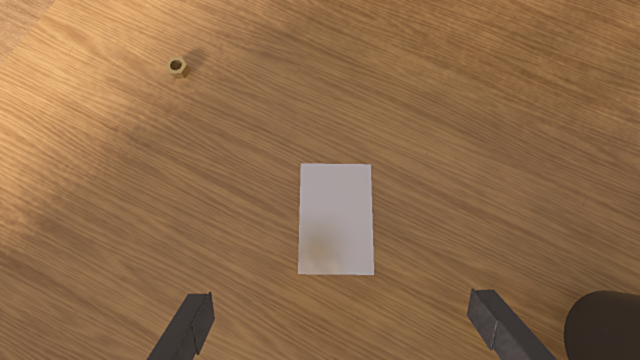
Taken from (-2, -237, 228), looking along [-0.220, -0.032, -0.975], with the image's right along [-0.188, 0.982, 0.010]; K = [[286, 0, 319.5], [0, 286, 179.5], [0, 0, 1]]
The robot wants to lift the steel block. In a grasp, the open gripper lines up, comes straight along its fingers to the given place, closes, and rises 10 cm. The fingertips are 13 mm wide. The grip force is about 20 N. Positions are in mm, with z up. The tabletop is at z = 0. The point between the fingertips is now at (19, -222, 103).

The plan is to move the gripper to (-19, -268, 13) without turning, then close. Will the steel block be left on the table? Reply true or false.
true

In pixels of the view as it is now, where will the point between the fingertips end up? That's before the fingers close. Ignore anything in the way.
(280, 215)

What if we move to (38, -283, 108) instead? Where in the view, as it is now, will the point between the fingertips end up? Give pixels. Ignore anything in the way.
(176, 328)

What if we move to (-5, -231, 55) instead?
(326, 242)
